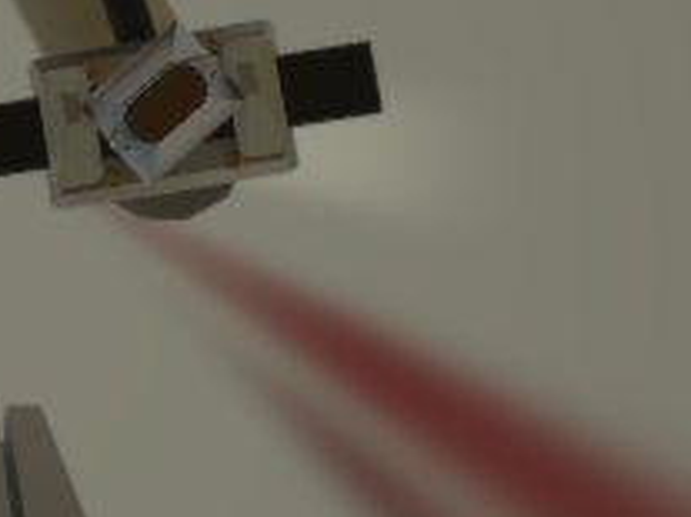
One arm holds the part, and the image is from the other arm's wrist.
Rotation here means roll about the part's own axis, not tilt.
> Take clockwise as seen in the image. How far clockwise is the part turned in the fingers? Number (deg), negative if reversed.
-31
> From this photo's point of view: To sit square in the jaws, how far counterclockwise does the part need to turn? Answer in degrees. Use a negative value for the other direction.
-31
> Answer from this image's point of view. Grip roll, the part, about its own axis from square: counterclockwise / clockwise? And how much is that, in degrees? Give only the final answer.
counterclockwise, 31°
